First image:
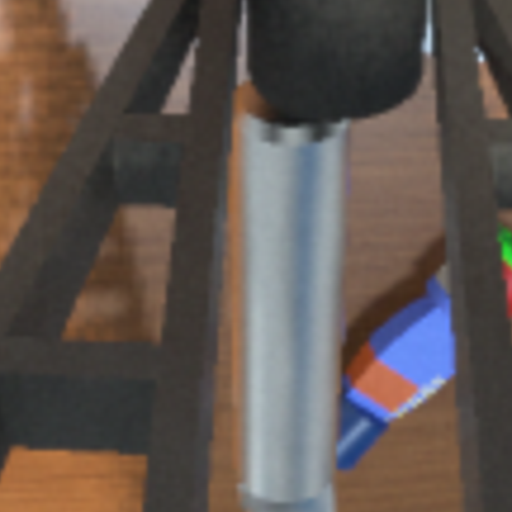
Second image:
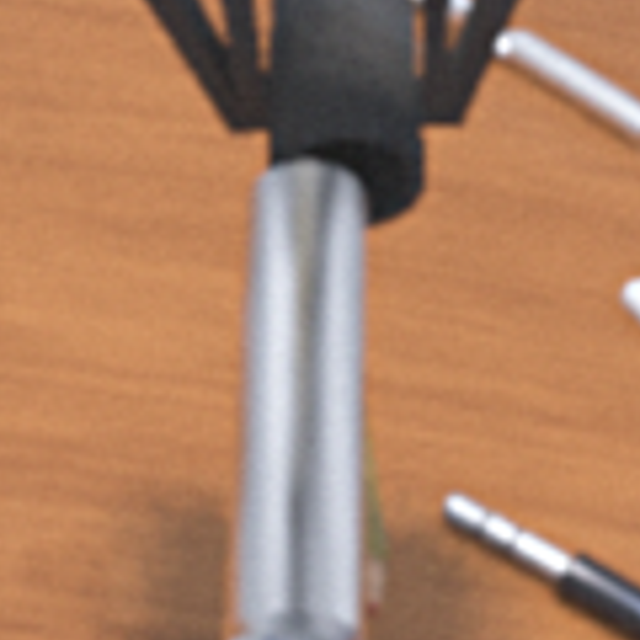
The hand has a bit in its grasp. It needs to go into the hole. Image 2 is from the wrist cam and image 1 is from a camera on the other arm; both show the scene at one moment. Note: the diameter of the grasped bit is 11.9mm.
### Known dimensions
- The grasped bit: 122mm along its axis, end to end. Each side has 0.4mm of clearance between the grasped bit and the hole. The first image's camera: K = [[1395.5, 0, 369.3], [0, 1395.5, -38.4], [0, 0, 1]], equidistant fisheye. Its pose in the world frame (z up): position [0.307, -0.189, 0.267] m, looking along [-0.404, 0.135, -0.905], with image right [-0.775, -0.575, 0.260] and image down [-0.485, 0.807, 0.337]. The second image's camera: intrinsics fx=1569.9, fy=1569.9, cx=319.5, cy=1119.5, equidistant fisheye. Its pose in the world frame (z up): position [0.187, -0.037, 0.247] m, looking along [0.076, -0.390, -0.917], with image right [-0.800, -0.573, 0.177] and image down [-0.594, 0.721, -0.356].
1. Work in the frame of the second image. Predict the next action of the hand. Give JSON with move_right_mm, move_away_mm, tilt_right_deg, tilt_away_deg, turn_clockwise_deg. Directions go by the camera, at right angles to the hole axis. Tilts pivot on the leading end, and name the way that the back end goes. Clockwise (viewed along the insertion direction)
{"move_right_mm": 4.2, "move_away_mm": 0.6, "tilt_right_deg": 2, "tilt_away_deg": 1, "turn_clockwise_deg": 0}
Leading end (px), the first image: (290, 96)
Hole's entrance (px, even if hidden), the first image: (335, 71)
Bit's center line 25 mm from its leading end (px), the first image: (287, 290)
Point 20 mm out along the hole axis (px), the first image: (335, 231)
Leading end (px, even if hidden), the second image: (306, 195)
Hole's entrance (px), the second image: (347, 183)
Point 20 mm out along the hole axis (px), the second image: (352, 326)
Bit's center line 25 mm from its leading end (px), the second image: (301, 380)
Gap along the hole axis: 2.4 mm
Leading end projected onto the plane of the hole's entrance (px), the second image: (306, 179)
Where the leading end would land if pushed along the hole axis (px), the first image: (290, 76)
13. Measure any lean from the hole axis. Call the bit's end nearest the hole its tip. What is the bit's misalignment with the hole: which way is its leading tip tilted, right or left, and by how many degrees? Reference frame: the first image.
Right, 1.7 degrees
